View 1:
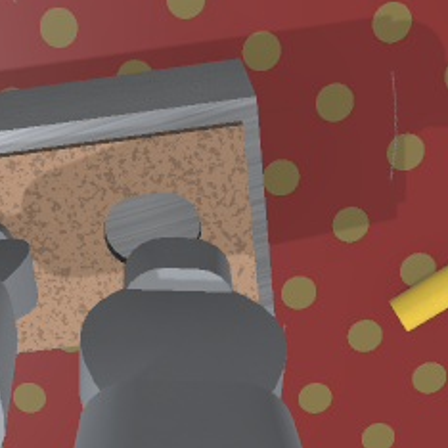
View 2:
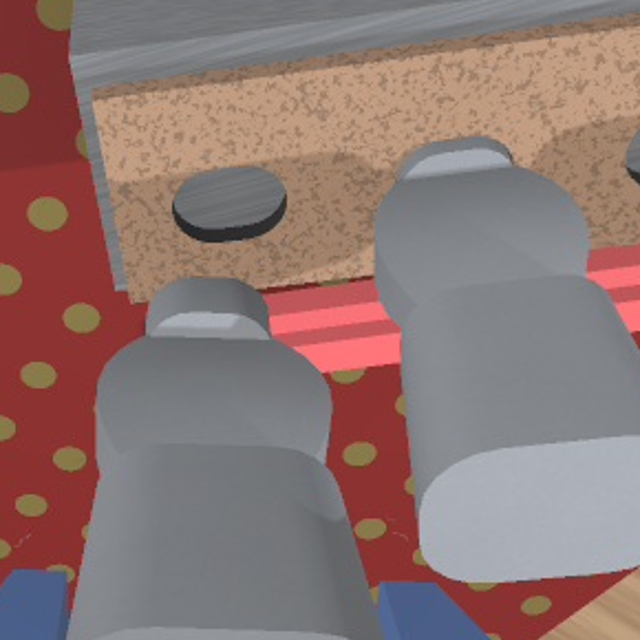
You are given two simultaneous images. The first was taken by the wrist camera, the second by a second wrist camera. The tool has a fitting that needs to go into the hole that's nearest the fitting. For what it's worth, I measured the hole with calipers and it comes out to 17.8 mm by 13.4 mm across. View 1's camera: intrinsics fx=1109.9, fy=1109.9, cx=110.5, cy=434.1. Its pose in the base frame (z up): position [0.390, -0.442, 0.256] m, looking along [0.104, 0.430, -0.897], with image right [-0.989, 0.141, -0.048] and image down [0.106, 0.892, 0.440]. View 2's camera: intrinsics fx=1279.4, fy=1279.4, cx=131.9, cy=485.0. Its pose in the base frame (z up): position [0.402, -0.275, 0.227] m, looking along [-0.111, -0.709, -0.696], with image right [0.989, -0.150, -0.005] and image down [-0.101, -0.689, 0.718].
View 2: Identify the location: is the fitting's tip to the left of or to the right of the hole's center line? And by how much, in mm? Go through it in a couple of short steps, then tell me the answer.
Tip at x=207, y=315, hole at x=229, y=205
Gap along the axis ≈ 26.4 mm
Pushed straight in, it lands at x=201, y=208
Its miss has a component of 28.4 px to the left
Scale that way ≈ 6.51 px/mm
Offset = 28.4 / 6.51 = 4.4 mm
Answer: Left, 4.4 mm
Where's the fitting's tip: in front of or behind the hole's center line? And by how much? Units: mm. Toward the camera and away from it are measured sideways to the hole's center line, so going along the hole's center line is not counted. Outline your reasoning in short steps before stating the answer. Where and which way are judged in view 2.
View 2: tip at x=207, y=315, hole at x=229, y=205
View 1: tip at x=177, y=272, hole at x=152, y=230
Let g be the gap along the axis, d the offset away from view 2's camera, and s the offset to the right in view 2
s ≈ -4.4 mm
In view 2 it looks 14.7 mm out along the axis: 0.55 g + 0.83 d + 0.02 s = 14.7
In view 1 it looks 6.4 mm out along the axis: 0.27 g - 0.95 d + 0.13 s = 6.4
Solving: g = 26.6 mm, d = 0.2 mm
Answer: Behind, 0.2 mm
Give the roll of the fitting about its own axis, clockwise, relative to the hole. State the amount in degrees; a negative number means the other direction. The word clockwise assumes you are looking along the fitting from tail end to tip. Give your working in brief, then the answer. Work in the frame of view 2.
Across its tip, its midline runs from x=150, y=313 to x=264, y=317
Matched to the hole, that would run from x=150, y=322 to x=264, y=308
So it's rolled about 10° clockwise
Answer: 10
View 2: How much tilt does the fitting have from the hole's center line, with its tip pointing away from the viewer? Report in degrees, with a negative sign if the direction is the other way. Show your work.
If it were straight, the fitting would be seen about 38° from end-on
It's seen about 28° from end-on
Its tail end leans 38 - 28 = 10° toward the viewer, so its tip points away from the viewer
Answer: 10
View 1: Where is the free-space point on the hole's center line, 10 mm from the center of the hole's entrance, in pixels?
x=151, y=246
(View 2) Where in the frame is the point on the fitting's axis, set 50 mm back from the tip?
x=216, y=536
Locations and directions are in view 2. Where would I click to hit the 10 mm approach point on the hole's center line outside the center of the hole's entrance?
x=232, y=243
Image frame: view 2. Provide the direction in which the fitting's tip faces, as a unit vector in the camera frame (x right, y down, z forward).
[0.03, -0.59, 0.81]
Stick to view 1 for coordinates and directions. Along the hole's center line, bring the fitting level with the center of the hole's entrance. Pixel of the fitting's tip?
x=176, y=227
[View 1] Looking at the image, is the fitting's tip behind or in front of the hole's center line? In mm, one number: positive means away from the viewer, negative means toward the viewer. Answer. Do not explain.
-0.6
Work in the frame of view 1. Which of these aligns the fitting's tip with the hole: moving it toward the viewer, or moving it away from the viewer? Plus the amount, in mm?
Away, 0.6 mm
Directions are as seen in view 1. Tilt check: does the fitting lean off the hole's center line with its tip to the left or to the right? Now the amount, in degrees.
Left, 1 deg
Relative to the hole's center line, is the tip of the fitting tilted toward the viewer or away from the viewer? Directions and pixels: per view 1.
Toward
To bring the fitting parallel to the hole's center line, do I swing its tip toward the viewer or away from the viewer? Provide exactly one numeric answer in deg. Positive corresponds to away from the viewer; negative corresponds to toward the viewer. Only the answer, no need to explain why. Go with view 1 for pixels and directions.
10
